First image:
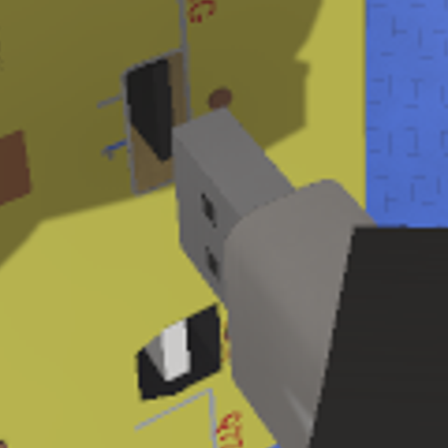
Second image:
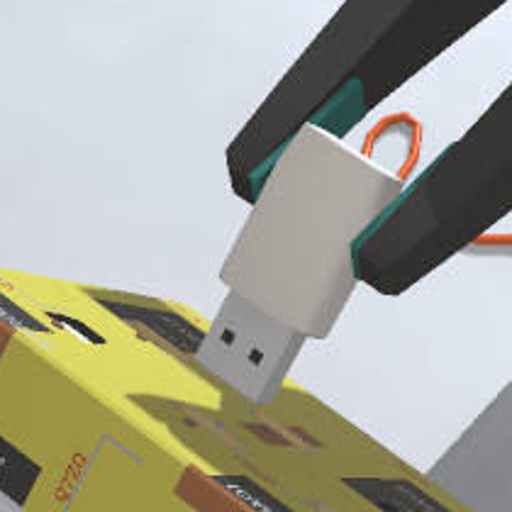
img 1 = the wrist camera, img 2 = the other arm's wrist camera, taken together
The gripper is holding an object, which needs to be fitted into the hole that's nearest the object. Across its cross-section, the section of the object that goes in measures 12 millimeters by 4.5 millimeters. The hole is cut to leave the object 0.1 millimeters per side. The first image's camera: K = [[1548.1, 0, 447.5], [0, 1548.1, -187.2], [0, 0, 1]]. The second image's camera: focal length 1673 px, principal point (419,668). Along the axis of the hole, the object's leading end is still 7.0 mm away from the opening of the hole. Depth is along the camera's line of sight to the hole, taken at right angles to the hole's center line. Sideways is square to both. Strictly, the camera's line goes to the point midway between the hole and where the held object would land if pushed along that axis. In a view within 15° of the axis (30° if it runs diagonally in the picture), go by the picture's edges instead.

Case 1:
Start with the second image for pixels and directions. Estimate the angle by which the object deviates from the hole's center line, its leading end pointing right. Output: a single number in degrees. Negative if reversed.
0.0
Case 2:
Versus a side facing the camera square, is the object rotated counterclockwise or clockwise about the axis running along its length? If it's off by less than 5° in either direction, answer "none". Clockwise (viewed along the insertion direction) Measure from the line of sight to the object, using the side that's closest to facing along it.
Clockwise
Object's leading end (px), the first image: (201,176)
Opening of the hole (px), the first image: (159,123)
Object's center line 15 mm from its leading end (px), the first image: (306,308)
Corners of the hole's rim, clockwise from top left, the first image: (124,72), (182,49), (191,170), (136,194)
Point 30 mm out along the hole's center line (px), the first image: (371,389)
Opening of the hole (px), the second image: (208,425)
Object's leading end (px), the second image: (231,382)
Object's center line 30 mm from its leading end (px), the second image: (333,193)
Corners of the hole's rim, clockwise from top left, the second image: (168,401), (186,403), (248,448), (231,447)
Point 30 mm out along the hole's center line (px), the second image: (308,239)
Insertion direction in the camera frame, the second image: [-0.50, 0.81, 0.31]
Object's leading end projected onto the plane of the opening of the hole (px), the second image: (208,425)
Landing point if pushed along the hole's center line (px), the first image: (158,123)
